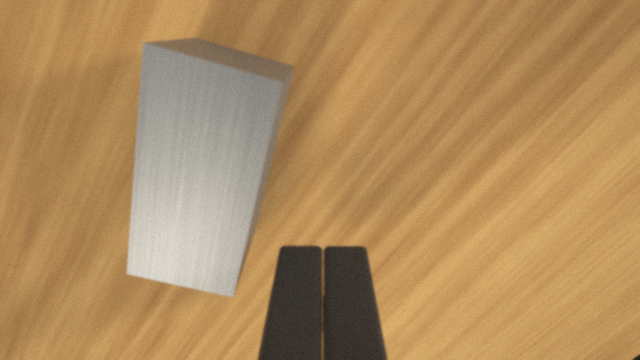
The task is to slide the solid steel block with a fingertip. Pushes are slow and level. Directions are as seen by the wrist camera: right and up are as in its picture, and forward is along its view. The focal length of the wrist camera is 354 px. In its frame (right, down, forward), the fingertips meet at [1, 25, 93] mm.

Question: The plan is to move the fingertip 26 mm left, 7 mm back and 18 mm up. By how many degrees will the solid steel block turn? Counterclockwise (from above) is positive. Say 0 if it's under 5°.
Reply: -25
